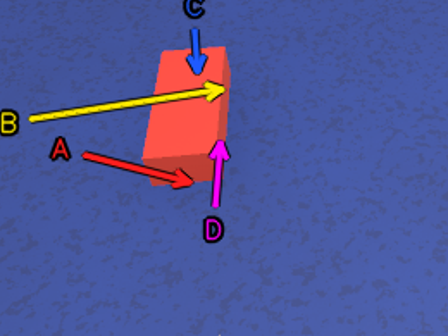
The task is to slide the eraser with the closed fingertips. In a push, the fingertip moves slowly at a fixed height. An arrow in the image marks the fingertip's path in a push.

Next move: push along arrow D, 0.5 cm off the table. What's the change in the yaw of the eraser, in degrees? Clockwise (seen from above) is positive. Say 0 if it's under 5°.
-12
